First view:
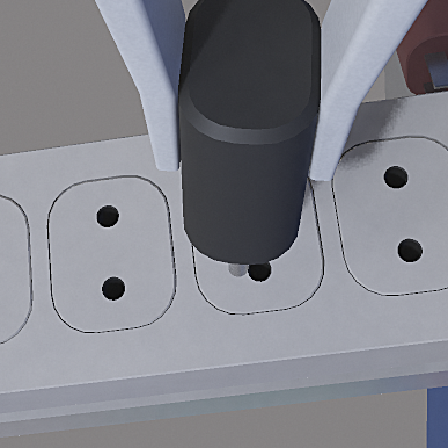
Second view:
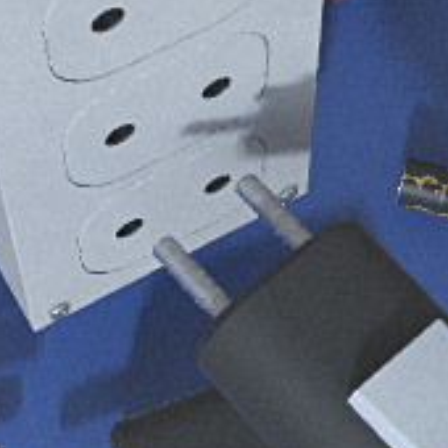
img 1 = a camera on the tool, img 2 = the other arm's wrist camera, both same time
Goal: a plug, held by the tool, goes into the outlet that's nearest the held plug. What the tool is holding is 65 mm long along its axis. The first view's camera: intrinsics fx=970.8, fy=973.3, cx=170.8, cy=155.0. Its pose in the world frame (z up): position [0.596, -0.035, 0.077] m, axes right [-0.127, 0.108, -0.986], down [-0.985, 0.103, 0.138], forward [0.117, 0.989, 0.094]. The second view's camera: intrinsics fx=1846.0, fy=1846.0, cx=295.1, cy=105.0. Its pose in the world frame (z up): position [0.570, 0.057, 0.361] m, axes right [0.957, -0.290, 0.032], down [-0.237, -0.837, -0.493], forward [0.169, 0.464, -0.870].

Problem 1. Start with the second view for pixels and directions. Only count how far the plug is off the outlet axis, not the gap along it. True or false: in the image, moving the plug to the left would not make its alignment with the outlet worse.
False

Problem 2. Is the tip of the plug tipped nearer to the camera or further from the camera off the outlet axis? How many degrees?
Nearer, 10°

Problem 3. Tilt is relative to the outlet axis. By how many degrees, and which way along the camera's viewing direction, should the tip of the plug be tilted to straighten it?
10° away from the camera

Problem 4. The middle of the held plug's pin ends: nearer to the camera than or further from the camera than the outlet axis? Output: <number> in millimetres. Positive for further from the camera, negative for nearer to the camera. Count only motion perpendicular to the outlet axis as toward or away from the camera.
-3.8

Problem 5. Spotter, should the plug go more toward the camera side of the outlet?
No

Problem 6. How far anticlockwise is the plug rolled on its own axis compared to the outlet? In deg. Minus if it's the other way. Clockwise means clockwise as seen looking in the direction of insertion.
-10

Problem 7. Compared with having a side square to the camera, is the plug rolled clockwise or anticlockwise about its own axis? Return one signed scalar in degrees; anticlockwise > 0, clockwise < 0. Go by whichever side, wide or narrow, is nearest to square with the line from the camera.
-26

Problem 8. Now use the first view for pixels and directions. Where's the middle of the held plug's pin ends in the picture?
(240, 231)

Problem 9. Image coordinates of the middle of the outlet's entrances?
(254, 233)

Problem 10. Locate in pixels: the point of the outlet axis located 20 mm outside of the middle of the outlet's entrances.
(249, 210)

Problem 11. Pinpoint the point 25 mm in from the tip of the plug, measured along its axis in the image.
(244, 174)

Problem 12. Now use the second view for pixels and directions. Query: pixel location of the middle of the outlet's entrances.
(168, 111)

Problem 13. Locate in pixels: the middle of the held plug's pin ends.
(202, 211)

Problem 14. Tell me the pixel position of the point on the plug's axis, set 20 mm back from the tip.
(283, 297)

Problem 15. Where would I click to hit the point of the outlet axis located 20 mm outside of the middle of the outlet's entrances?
(225, 201)

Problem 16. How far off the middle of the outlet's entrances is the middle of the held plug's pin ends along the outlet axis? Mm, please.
20.9 mm

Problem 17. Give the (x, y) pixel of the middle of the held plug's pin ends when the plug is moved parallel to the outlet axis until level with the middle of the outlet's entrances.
(142, 115)

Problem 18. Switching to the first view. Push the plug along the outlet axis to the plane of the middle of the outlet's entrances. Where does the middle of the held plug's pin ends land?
(246, 253)

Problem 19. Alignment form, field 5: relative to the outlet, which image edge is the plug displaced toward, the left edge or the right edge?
Left edge

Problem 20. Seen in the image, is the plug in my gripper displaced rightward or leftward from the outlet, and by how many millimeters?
Leftward, 2.3 mm

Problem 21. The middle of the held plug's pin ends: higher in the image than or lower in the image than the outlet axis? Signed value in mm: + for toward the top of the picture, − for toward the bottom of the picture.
-5.2

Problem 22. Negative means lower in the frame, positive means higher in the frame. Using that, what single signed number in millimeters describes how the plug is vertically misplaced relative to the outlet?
-5.2 mm
